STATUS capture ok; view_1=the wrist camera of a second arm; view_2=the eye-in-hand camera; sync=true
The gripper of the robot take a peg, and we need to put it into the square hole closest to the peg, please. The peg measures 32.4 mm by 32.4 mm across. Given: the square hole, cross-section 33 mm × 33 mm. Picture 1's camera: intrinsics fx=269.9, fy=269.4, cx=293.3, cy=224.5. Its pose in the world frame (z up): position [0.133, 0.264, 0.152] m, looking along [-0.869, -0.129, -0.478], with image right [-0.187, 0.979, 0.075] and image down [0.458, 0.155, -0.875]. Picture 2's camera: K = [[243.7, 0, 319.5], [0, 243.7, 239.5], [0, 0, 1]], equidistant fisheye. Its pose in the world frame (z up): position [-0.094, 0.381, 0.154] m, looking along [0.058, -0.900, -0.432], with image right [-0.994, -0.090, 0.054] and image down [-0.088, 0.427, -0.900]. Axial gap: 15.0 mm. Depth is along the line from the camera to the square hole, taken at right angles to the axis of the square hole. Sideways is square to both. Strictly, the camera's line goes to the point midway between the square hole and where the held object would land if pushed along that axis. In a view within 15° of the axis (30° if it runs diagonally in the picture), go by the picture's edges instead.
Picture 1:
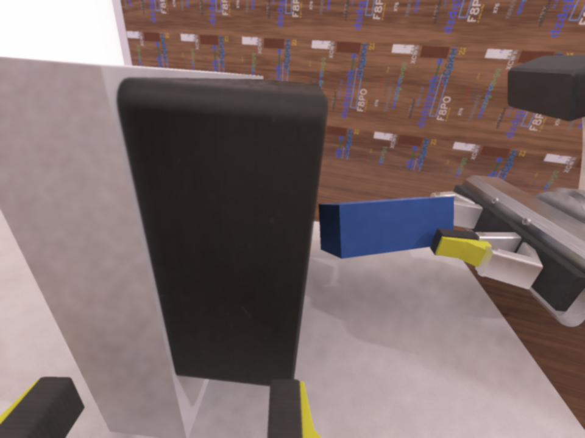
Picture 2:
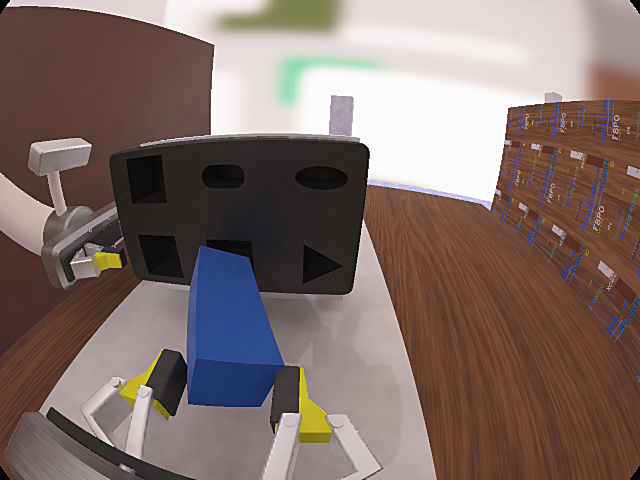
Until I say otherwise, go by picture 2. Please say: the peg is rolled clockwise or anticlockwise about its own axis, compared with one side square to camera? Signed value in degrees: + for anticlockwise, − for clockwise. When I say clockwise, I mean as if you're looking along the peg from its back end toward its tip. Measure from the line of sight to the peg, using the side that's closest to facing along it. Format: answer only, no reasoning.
-18

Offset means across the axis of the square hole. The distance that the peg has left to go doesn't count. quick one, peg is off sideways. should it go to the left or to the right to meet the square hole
to the right

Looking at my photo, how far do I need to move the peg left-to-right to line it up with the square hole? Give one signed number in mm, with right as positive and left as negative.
+3 mm

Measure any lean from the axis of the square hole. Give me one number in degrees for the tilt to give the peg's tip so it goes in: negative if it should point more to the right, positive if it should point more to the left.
-17°

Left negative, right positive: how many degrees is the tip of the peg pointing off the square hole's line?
-17°

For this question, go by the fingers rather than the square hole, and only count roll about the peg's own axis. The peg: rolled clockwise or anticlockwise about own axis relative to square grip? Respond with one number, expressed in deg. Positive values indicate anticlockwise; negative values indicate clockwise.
-23

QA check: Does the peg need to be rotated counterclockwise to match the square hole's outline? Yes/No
Yes
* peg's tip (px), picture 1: x=329, y=229
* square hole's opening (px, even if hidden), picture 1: x=306, y=224
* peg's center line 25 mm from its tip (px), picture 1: x=363, y=226
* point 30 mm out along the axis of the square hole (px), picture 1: x=351, y=228
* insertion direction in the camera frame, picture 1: [-0.99, -0.10, 0.03]
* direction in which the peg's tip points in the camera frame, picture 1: [-0.96, 0.09, -0.28]
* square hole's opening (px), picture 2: x=230, y=261
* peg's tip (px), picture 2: x=218, y=273
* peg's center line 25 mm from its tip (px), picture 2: x=220, y=296
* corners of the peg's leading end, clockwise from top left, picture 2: x=200, y=245, x=248, y=257, x=235, y=297, x=189, y=287
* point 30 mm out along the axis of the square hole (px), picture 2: x=216, y=287
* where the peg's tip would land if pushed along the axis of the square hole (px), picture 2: x=225, y=261
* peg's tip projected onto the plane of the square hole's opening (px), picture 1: x=305, y=227

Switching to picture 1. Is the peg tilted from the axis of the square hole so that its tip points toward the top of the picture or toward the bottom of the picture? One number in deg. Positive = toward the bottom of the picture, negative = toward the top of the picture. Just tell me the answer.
10

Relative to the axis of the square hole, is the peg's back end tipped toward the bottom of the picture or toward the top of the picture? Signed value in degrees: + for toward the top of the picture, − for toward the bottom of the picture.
10
